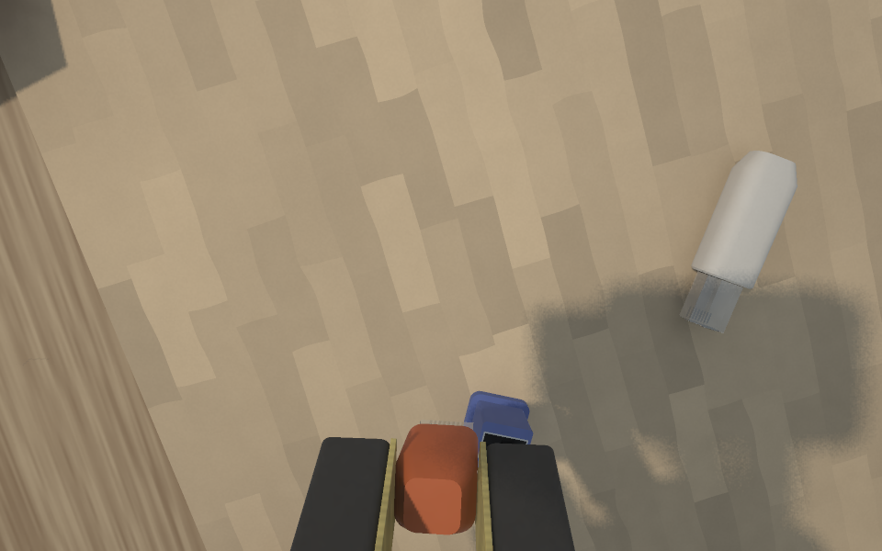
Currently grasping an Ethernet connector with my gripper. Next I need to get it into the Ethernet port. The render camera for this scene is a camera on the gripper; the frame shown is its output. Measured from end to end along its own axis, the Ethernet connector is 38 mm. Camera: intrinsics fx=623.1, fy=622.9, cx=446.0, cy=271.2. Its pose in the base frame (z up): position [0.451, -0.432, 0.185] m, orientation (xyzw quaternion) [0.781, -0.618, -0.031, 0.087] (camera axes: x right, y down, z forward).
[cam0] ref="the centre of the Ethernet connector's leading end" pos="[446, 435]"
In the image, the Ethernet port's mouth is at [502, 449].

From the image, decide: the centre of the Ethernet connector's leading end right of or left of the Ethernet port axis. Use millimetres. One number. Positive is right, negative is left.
-12.9
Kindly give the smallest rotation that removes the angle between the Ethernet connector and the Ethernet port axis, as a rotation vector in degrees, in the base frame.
[8, -6, 0]
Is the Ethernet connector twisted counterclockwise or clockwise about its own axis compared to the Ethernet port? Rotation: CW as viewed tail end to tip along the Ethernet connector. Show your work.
Across its tip, its midline runs from [420, 434] to [472, 437]
Matched to the Ethernet port, that would run from [421, 429] to [472, 442]
So it's rolled about 11° counterclockwise
=> Counterclockwise
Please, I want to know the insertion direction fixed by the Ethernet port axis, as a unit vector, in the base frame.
[0.00, 0.00, -1.00]
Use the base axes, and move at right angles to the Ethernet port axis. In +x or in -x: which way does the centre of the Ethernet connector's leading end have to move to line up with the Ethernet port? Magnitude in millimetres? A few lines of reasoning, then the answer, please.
Move right ≈ 12.9 mm, along [0.45, -0.89, 0.00]
Move away from the camera ≈ 25.4 mm, along [-0.89, -0.45, 0.00]
x: 12.9 × 0.45 + 25.4 × -0.89 = -16.8 mm
=> -x, 16.8 mm
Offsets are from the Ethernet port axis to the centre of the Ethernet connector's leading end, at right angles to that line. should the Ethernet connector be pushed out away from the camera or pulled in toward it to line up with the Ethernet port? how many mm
pushed out away from the camera, 25.4 mm
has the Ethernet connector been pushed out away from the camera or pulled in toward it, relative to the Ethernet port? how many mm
pulled in toward the camera, 25.4 mm
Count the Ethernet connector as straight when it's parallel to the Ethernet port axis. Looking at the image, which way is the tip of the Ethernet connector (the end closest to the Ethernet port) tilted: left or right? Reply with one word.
right
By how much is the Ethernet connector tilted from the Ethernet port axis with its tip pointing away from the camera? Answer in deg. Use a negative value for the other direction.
9
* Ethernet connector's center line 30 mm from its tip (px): [436, 487]
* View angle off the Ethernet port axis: 27°
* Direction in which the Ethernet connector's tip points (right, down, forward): [0.06, -0.04, 1.00]
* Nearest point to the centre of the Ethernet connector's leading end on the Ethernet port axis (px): [526, 522]
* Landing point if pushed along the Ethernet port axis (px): [438, 378]
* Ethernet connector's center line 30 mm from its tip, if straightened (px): [456, 510]
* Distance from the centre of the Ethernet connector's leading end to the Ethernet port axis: 28.5 mm
